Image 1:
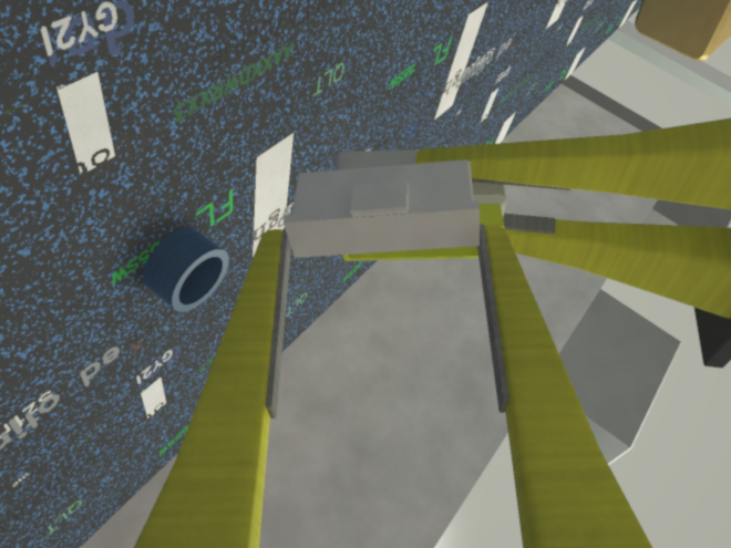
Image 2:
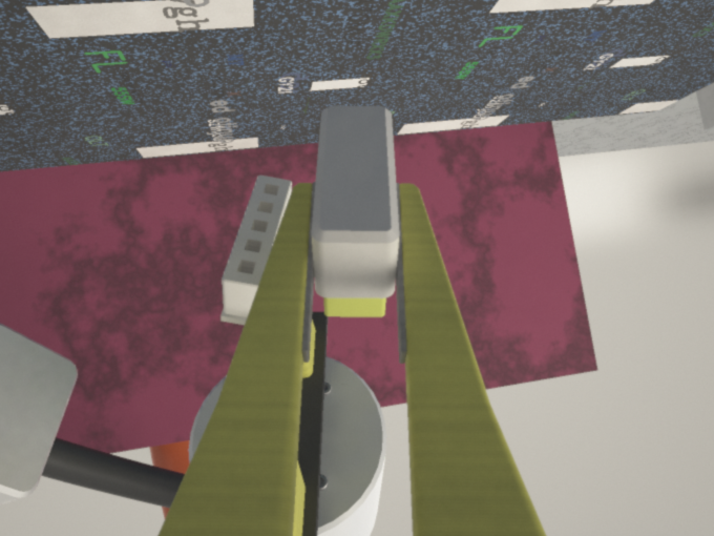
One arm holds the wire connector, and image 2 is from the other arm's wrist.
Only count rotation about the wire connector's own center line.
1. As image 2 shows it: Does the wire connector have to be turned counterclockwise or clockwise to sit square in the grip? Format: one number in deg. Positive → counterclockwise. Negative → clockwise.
6
